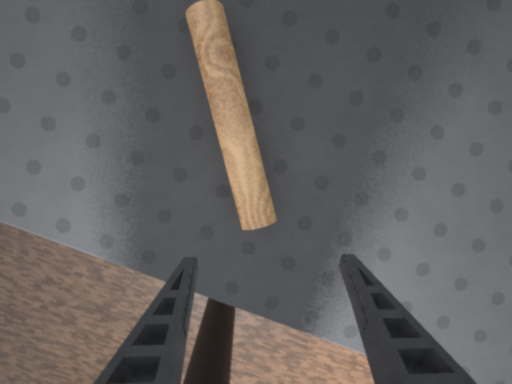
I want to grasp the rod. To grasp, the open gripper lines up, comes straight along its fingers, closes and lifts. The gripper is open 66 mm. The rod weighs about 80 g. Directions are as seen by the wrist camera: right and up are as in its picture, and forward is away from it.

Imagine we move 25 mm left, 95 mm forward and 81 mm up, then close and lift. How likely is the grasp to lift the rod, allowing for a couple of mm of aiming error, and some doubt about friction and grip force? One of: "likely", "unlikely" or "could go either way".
unlikely

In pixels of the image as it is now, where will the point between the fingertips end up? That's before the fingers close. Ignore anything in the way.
(231, 130)

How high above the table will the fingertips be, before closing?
30 mm

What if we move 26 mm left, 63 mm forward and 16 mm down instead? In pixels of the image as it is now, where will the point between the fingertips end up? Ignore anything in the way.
(227, 263)

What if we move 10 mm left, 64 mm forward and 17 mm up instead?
(250, 214)

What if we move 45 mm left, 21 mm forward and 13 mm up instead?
(184, 227)

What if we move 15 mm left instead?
(236, 261)

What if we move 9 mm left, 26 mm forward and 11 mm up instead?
(250, 230)

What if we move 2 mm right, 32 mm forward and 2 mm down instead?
(270, 251)

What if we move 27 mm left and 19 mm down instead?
(211, 301)

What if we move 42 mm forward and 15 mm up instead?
(266, 220)
